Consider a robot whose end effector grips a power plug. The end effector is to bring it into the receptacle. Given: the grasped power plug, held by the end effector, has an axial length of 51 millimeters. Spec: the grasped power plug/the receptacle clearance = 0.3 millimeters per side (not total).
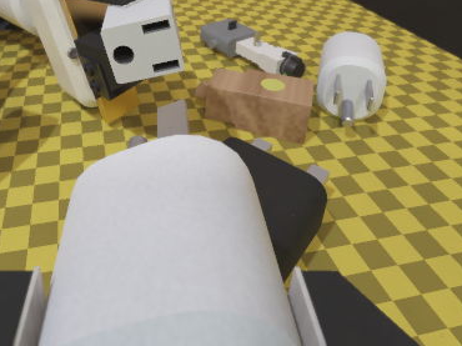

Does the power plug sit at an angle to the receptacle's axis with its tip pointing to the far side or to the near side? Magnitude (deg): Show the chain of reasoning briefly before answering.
Tip at (161, 133)
30 mm back along its center line: (164, 253)
If it were straight, that would be at (166, 253)
The difference has a component of 0.2 px to the far side
At about 4.17 px/mm, that's 0.2 / 4.17 = 0.0 mm
Its back end leans asin(0.0 / 30) = 0° that way
=> 0°
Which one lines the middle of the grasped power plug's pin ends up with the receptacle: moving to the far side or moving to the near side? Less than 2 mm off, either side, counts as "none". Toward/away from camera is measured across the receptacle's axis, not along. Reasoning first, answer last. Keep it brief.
Tip at (161, 133), receptacle at (143, 50)
Gap along the axis ≈ 28.7 mm
Pushed straight in, it lands at (159, 70)
Its miss has a component of 20.1 px to the far side
Scale that way ≈ 3.07 px/mm
Offset = 20.1 / 3.07 = 6.5 mm
=> near side
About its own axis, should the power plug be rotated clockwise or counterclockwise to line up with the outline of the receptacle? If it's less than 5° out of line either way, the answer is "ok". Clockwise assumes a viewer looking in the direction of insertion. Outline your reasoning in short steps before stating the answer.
Across its tip, its midline runs from (129, 145) to (195, 122)
Matched to the receptacle, that would run from (126, 140) to (197, 127)
So it's rolled about 10° counterclockwise
=> clockwise
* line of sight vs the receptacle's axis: 27°
